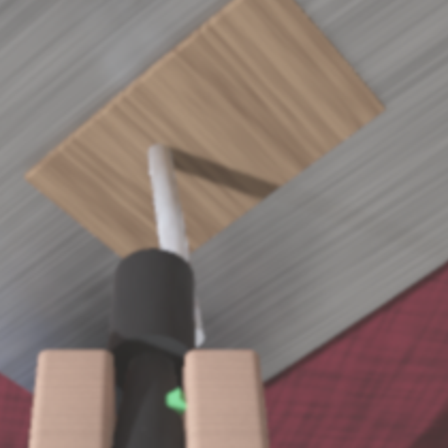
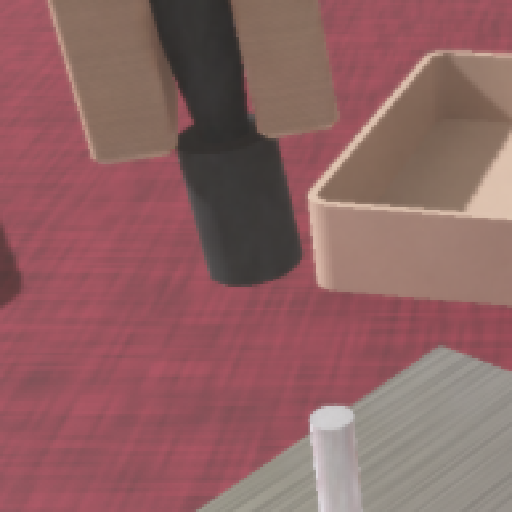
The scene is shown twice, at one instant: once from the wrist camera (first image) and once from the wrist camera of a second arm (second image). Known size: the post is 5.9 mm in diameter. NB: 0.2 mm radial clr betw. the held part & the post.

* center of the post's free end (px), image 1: [188, 338]
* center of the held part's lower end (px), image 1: [154, 278]
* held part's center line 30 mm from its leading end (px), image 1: [150, 410]
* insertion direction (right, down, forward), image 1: [-0.08, -0.65, 0.75]
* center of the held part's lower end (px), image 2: [256, 263]
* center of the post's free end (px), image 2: [331, 417]
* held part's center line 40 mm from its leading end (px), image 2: [193, 6]
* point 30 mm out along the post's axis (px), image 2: [311, 222]
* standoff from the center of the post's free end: 12 mm
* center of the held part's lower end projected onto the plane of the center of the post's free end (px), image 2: [265, 331]
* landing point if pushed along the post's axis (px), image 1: [149, 237]
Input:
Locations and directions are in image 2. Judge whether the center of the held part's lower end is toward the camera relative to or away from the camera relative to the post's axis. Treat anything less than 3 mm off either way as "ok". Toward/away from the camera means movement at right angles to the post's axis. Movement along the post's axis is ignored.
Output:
away
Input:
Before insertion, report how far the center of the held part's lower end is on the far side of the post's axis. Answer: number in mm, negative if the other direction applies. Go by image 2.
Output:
26
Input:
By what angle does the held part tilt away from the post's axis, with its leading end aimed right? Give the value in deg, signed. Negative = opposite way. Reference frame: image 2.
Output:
6
